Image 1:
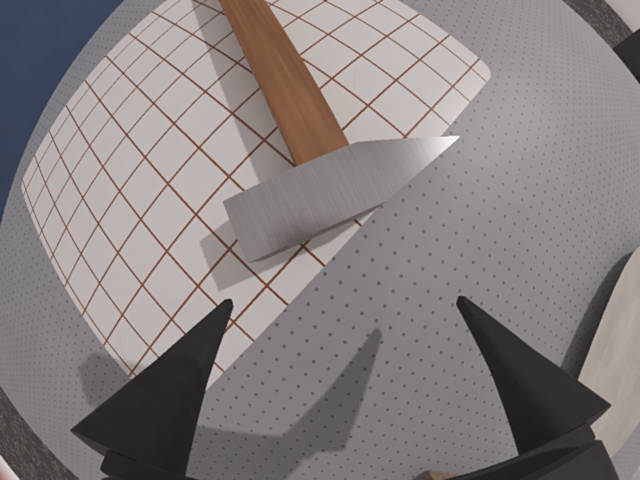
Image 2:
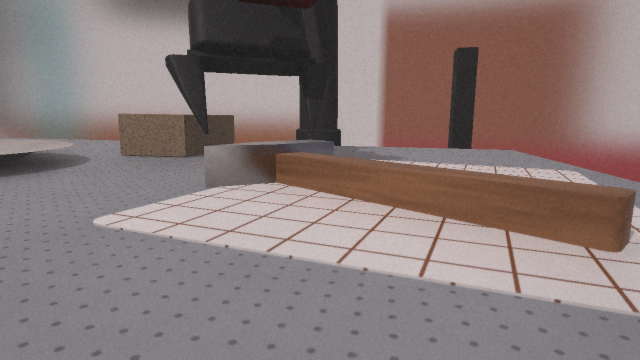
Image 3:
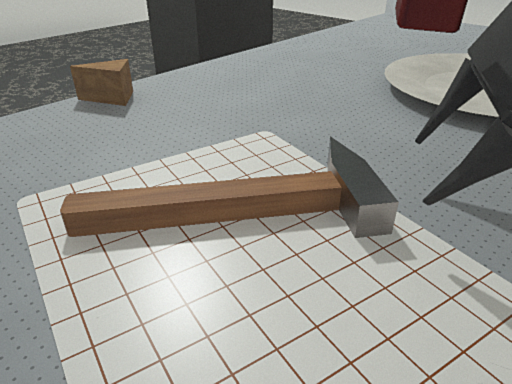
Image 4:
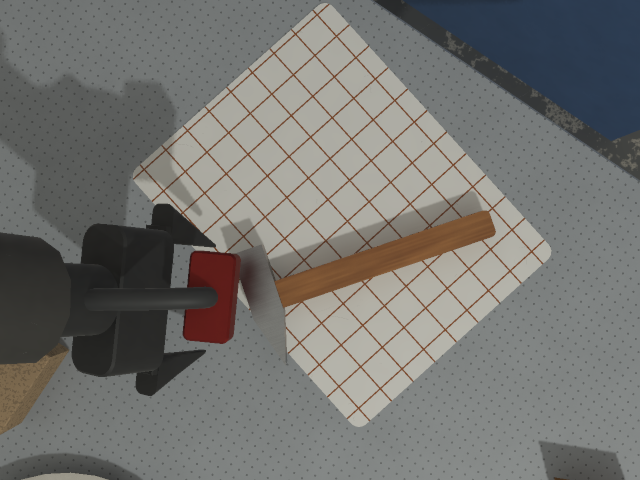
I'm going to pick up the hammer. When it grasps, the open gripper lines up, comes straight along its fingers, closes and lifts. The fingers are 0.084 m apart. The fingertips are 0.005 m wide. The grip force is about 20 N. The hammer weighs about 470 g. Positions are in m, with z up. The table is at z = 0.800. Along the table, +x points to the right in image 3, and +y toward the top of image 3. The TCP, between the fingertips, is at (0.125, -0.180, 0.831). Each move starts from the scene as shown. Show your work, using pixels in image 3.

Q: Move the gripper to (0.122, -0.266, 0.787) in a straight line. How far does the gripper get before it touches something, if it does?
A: Path of the gripper's tip: (420, 169) to (448, 308)
Height above the table: 0.031 m to -0.013 m
After 0.067 m, a finger hits the table at (435, 221).
Answer: About 0.067 m

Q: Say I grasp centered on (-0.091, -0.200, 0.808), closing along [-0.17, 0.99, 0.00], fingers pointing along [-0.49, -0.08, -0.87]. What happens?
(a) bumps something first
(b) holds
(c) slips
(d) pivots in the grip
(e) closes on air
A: Open fingertips: (115, 182) and (100, 254)
Their height above the table: 0.008 m
Way in: clear.
The fingers overlap it by 0.015 m from their tips.
Width at the pads: 0.023 m
Once gripped, the pads press on it head-on.
Weight: about 470 g
Center of mass: (338, 189)
That's more twist than the pads can resist.
Answer: d

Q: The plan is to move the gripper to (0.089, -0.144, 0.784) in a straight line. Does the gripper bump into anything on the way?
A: Path of the gripper's tip: (420, 169) to (350, 197)
Height above the table: 0.031 m to -0.016 m
After 0.021 m, a finger hits the hammer at (396, 210).
Answer: Yes
